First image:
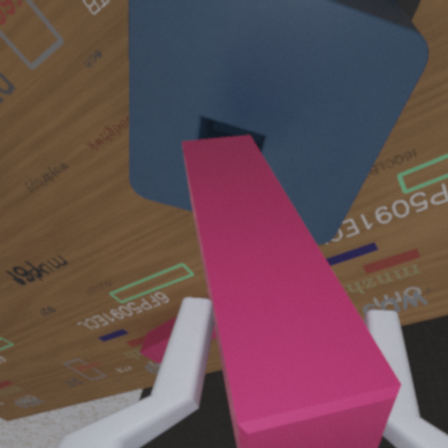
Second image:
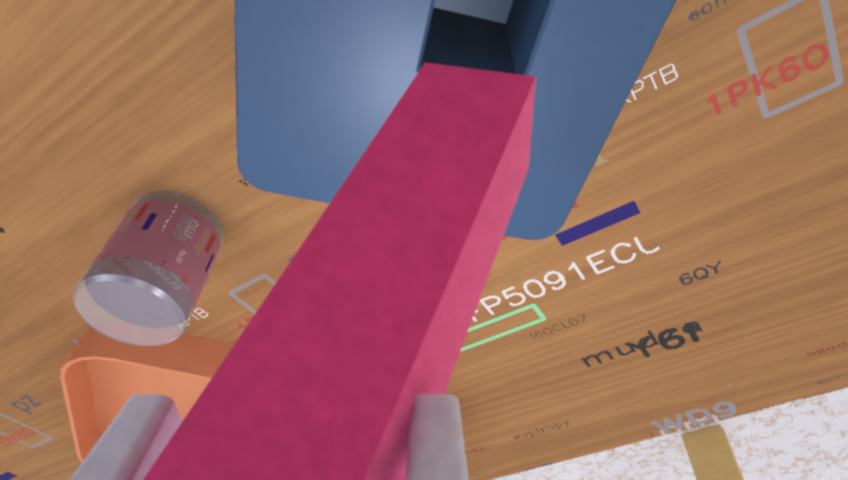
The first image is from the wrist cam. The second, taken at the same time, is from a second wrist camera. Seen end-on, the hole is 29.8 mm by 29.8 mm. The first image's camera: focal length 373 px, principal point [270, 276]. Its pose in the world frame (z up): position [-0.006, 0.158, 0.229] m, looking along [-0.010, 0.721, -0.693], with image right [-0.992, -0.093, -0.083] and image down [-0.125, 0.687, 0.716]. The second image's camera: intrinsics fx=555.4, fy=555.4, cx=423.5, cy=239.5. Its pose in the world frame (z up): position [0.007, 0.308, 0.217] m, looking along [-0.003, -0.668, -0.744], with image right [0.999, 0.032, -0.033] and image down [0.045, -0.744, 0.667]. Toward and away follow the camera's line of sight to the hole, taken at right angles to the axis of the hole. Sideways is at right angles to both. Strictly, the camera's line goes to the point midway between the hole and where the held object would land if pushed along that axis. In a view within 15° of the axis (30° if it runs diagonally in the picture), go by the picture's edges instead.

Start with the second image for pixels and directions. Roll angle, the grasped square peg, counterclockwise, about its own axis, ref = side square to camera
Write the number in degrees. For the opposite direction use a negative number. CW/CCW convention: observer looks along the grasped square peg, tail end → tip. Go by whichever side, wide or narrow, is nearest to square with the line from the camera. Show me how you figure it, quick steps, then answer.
Across its tip, its midline runs from [434, 107] to [528, 121]
Square to the camera, that would run from [437, 92] to [523, 136]
So it's rolled about 22° counterclockwise
Final answer: 22
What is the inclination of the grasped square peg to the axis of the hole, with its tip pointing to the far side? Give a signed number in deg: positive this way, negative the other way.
-4
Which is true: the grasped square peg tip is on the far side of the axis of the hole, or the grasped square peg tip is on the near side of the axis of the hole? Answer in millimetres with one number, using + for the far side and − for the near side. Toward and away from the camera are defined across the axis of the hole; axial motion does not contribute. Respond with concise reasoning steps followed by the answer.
The second image: tip at [480, 114], hole at [484, 30]
The first image: tip at [219, 169], hole at [227, 156]
Let g be the gap along the axis, d the offset away from the second image's camera, and s the offset to the right in the second image
s ≈ -3.3 mm
In the second image it looks 19.2 mm out along the axis: 0.37 g + 0.93 d + 0.03 s = 19.2
In the first image it looks 5.9 mm out along the axis: 0.5 g - 0.77 d + 0.4 s = 5.9
Solving: g = 28.8 mm, d = 9.3 mm
Final answer: 9.3
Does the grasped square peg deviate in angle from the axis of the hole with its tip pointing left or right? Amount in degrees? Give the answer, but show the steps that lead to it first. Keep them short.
Tip at [480, 114]
50 mm back along its center line: [405, 264]
If it were straight, that would be at [492, 253]
The difference has a component of 90.1 px left
At about 5.37 px/mm, that's 90.1 / 5.37 = 16.8 mm
Its tail end leans asin(16.8 / 50) = 20° that way, so its tip points right
Final answer: 20 deg right
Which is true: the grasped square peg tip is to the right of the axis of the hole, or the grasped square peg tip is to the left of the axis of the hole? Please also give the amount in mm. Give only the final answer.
3.3 mm left
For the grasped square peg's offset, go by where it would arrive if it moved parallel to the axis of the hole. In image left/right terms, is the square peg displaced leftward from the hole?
Yes
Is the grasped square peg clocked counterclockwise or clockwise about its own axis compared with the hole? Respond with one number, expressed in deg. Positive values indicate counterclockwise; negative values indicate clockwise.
15
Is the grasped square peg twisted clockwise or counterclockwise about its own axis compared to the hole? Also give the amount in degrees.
15 deg counterclockwise
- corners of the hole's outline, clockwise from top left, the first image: [200, 117], [265, 137], [250, 190], [192, 174]
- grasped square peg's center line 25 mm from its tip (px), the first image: [229, 198]
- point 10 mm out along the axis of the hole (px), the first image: [223, 167]
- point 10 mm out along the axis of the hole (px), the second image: [486, 44]
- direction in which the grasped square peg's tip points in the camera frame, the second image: [0.35, -0.71, 0.61]
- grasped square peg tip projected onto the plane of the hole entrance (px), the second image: [476, 64]
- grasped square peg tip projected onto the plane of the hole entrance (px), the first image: [230, 137]
